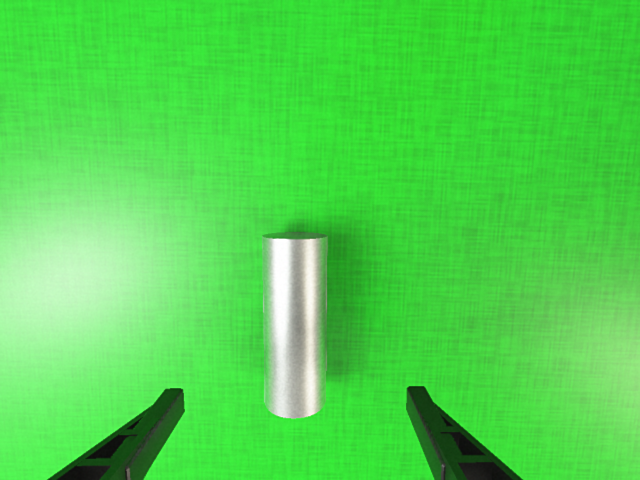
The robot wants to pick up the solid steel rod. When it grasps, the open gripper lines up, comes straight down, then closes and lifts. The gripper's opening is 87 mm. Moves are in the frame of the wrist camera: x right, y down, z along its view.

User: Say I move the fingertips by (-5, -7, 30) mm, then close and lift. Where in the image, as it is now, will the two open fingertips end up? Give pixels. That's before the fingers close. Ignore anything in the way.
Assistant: (199, 357) and (380, 355)

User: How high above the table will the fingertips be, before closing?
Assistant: 7 mm

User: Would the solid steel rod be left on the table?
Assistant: No.

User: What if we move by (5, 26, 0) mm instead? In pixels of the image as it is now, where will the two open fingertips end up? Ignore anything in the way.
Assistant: (198, 466) and (419, 464)

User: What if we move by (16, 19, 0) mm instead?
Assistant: (225, 449) and (447, 447)

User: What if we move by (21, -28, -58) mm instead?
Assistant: (177, 392) and (559, 389)

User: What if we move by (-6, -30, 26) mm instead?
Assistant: (192, 309) and (378, 308)
